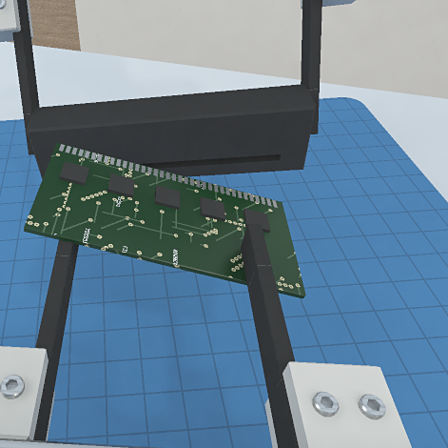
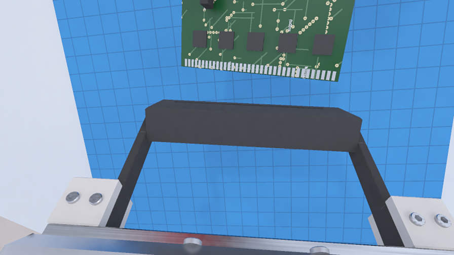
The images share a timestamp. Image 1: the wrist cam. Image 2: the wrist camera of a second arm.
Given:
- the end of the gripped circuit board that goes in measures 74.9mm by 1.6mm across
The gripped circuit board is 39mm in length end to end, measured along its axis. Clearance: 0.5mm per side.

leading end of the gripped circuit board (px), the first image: (171, 174)
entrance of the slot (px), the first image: (171, 164)
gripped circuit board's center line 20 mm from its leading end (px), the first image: (170, 215)
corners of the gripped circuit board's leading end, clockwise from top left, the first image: (61, 143), (277, 200), (275, 204), (61, 147)
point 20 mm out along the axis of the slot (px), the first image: (171, 200)
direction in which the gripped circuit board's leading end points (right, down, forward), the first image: [0.10, -0.69, 0.72]
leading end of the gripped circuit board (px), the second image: (250, 73)
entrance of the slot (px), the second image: (247, 105)
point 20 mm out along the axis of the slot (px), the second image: (250, 64)
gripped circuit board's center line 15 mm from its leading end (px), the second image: (253, 38)
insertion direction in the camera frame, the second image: [-0.04, 0.96, 0.27]
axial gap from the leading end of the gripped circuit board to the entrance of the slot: 16 mm
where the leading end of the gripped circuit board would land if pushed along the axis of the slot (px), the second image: (247, 107)
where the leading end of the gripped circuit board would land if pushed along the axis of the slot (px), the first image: (170, 146)
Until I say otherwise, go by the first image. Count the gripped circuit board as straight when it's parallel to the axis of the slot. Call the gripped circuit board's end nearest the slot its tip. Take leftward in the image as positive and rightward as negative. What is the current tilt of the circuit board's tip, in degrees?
-2°
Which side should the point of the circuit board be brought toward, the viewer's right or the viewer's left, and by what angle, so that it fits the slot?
The viewer's left, 2°
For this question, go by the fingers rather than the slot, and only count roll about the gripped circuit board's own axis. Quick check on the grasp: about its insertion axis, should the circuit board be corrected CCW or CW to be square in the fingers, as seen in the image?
CCW
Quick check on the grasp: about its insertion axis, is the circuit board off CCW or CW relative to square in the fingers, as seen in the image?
CW
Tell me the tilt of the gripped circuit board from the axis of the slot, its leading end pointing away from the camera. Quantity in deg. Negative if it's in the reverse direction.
1
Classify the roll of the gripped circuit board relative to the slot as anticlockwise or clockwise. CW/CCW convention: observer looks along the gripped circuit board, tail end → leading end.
clockwise
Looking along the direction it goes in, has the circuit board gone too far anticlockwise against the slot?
No
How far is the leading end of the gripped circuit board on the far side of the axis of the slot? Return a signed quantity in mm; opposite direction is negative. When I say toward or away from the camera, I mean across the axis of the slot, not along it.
-8
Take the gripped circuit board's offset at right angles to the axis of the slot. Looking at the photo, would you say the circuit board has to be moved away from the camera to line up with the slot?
Yes
